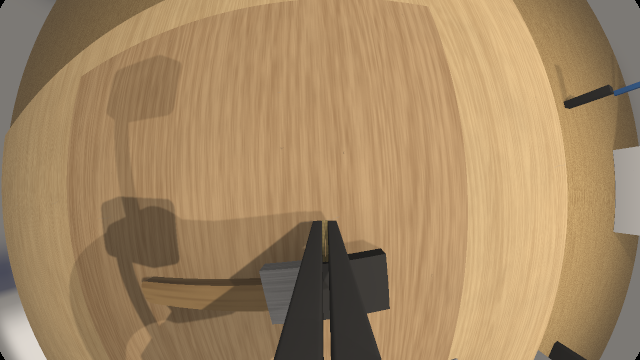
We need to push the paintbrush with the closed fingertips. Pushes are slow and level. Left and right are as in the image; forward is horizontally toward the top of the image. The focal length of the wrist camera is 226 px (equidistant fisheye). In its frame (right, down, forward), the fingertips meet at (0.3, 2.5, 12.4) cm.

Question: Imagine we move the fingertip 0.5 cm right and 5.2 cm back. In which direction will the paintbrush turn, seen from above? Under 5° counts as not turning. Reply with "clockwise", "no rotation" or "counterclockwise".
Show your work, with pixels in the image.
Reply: The push goes from (324, 224) to (331, 306).
In the image, it goes mostly down.
The center of mass is at (264, 294).
The push's line passes right of the center of mass.
Pushing down, right of the center of mass, turns it clockwise.
Answer: clockwise

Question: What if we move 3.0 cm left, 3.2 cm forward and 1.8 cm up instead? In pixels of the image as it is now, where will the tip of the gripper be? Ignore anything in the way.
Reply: (263, 162)

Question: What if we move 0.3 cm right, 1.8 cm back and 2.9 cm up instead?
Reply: (330, 273)

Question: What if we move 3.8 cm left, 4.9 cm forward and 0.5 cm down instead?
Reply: (261, 139)

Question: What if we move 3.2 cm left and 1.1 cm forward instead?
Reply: (267, 204)
